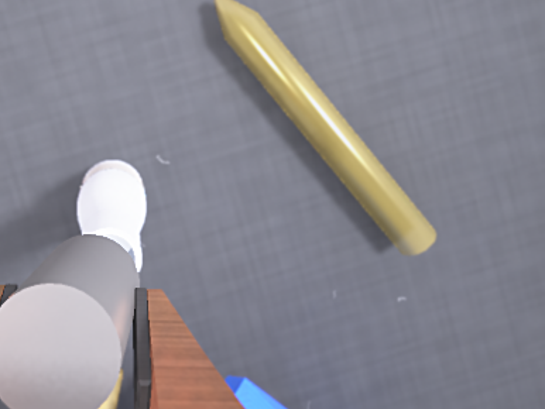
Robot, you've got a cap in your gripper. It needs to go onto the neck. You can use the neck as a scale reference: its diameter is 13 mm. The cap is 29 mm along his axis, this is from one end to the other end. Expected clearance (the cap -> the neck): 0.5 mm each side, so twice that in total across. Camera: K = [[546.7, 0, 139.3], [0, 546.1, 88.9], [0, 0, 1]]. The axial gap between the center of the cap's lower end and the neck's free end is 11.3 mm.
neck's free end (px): [109, 260]
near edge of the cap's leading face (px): [95, 233]
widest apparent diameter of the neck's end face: 65 px
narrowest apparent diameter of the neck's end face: 62 px
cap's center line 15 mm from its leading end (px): [73, 314]
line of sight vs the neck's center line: 21 degrees
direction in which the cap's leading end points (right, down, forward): [0.08, 0.04, 1.00]
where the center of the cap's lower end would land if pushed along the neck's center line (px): [93, 260]

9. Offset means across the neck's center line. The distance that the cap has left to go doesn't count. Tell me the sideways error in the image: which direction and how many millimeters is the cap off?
Left, 3.2 mm

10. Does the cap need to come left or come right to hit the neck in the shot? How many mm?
Right, 3.2 mm

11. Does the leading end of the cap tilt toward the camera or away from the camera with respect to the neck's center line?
away

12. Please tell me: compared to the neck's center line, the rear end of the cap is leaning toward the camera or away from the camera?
toward
